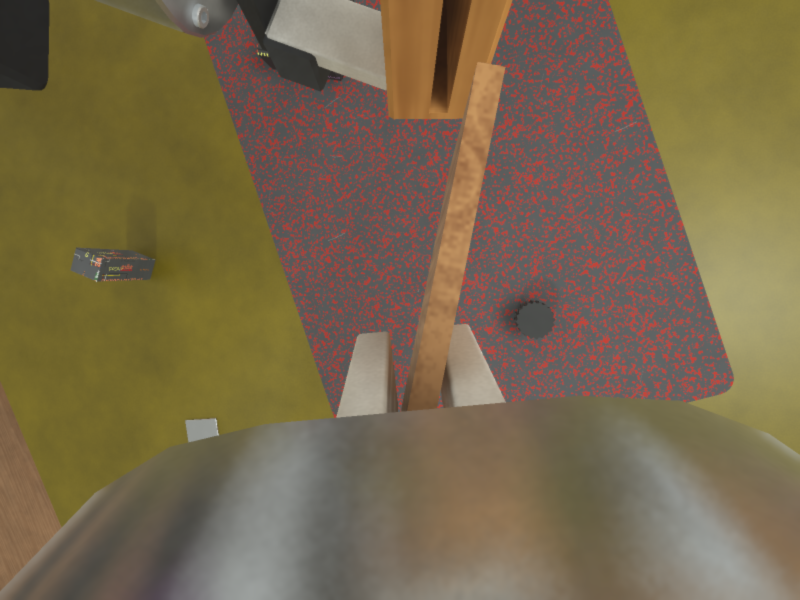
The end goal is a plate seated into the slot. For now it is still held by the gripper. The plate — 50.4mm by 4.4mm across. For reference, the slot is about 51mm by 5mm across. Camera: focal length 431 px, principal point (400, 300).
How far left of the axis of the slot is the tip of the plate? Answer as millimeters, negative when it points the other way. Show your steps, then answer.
Tip at (470, 130), slot at (448, 55)
Gap along the axis ≈ 15.6 mm
Pushed straight in, it lands at (469, 59)
Its miss has a component of 21.2 px right
Scale that way ≈ 4.74 px/mm
Offset = 21.2 / 4.74 = 4.5 mm
Answer: -4.5
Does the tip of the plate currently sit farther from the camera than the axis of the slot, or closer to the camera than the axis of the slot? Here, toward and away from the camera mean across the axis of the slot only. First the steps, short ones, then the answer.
Tip at (470, 130), slot at (448, 55)
Gap along the axis ≈ 15.6 mm
Pushed straight in, it lands at (469, 59)
Its miss has a component of 5.9 px farther from the camera
Scale that way ≈ 2.8 px/mm
Offset = 5.9 / 2.8 = 2.1 mm
Answer: Farther
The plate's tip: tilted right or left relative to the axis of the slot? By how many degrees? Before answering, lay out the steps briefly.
Tip at (470, 130)
50 mm back along its center line: (423, 360)
If it were straight, that would be at (472, 365)
The difference has a component of 48.8 px left
At about 4.78 px/mm, that's 48.8 / 4.78 = 10.2 mm
Its rear end leans asin(10.2 / 50) = 12° that way, so its tip points right
Answer: Right, 12°
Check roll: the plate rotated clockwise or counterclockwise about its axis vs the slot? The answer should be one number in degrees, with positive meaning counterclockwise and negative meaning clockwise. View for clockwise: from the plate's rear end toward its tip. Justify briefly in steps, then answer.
Across its tip, its midline runs from (459, 129) to (480, 132)
Matched to the slot, that would run from (459, 128) to (480, 132)
So it's rolled about 1° counterclockwise
Answer: 1
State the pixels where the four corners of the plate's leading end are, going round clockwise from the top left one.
(477, 60), (505, 65), (465, 171), (449, 168)
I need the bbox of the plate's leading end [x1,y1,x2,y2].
[449, 60, 505, 171]
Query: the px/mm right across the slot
4.8
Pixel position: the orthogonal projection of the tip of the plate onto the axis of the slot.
(448, 128)
